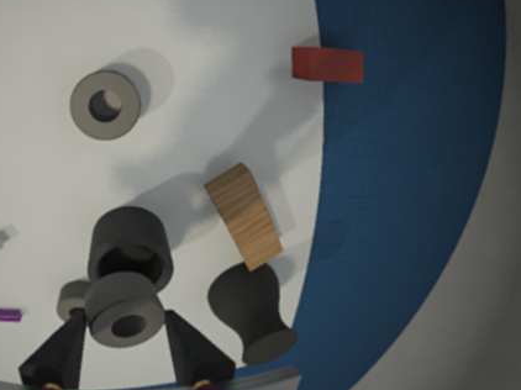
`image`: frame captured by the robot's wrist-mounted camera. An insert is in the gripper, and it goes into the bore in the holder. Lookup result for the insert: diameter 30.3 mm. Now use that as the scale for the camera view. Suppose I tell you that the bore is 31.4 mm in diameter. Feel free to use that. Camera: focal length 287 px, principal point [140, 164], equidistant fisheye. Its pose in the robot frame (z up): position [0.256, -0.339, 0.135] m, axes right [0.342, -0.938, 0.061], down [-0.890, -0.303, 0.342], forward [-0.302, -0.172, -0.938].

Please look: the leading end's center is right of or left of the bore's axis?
Left

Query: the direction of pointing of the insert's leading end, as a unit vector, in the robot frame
[-0.09, 0.19, -0.98]

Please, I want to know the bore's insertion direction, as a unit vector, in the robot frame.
[0.00, 0.00, -1.00]

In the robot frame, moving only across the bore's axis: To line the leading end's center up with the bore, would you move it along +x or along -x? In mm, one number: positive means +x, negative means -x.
-1

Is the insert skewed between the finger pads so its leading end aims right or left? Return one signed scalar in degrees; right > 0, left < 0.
-12

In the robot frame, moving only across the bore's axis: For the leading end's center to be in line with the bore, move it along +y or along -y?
-y

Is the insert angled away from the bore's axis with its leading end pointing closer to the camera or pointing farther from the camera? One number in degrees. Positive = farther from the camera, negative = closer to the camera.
1

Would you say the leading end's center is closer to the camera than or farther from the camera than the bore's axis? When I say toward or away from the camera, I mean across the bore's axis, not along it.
Closer

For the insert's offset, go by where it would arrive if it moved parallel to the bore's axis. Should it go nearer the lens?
No

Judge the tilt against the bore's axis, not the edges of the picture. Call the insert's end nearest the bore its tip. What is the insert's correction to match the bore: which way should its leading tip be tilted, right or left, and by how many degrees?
Right, 12 degrees

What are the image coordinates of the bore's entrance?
[130, 272]

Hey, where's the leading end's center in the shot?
[119, 299]

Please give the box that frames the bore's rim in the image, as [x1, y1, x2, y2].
[98, 246, 163, 294]

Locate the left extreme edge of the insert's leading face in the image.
[84, 304]

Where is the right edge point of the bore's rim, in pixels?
[163, 271]

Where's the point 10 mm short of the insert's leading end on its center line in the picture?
[125, 316]

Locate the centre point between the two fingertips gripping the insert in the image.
[125, 317]

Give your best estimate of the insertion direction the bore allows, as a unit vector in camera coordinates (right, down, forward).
[-0.06, -0.34, 0.94]

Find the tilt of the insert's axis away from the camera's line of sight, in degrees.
46

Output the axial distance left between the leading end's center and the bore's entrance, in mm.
20

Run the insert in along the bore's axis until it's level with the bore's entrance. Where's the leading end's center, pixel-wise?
[119, 268]

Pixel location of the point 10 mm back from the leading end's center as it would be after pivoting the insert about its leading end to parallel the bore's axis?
[120, 317]
